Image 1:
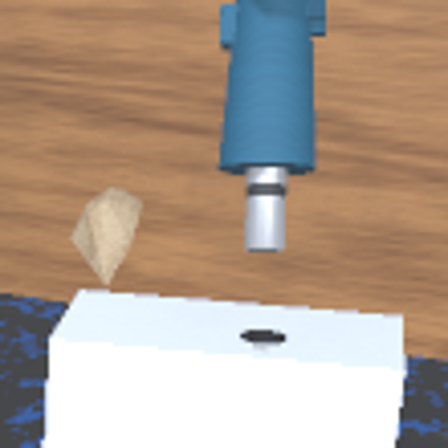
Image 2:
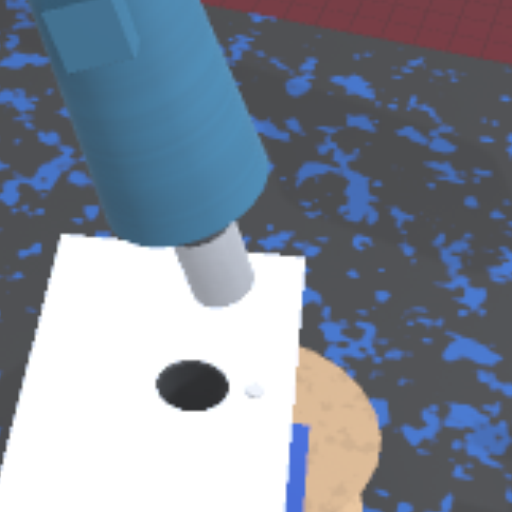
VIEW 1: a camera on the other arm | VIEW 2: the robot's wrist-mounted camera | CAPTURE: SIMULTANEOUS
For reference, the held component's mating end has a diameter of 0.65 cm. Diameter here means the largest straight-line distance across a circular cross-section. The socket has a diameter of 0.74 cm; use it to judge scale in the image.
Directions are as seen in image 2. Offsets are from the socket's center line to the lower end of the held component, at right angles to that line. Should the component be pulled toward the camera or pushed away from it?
pushed
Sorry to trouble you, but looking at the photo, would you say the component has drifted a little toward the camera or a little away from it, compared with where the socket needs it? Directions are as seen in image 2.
toward
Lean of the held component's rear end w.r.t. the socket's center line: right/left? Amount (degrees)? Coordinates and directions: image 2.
20.2° left
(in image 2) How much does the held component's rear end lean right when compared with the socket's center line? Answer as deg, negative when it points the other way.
-20.2
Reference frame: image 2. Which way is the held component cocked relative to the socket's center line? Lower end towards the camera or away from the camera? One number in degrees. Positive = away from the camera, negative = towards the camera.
3.4
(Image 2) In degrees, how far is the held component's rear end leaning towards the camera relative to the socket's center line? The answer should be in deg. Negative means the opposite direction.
3.4
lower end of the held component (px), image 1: (264, 250)
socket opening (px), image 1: (263, 337)
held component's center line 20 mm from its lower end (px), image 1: (268, 127)
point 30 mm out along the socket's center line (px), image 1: (279, 160)
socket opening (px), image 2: (192, 385)
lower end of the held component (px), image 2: (224, 285)
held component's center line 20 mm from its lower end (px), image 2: (162, 129)
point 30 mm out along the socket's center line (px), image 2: (212, 158)
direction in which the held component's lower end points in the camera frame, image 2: [0.36, 0.59, 0.73]
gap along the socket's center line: 15.6 mm
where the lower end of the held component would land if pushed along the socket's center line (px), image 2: (213, 394)
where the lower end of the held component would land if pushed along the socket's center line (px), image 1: (256, 340)
